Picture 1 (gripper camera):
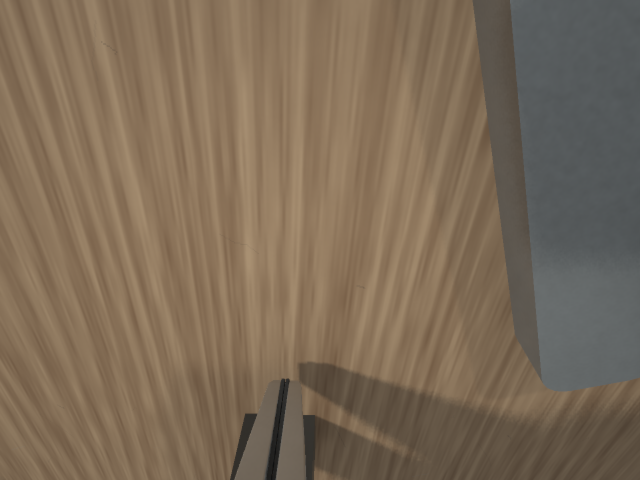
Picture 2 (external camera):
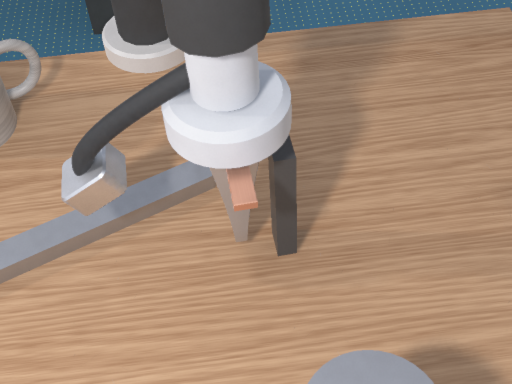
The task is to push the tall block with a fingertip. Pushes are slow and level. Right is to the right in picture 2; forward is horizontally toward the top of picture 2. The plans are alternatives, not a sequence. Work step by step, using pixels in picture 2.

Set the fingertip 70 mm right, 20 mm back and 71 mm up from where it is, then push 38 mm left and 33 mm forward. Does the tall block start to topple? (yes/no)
Center of mass: (283, 198)
Path: (340, 192) to (280, 158)
The push is 80 mm up, and the edge of the base is 9 mm past the center of mass.
Tipping takes table friction over about 0.1, and most tables have more.
Answer: yes

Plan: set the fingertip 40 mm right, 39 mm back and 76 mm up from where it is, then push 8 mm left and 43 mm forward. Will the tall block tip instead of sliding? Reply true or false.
Center of mass: (283, 198)
Path: (294, 211) to (281, 162)
The push is 85 mm up, and the edge of the base is 12 mm past the center of mass.
Tipping takes table friction over about 0.1, and most tables have more.
Answer: true
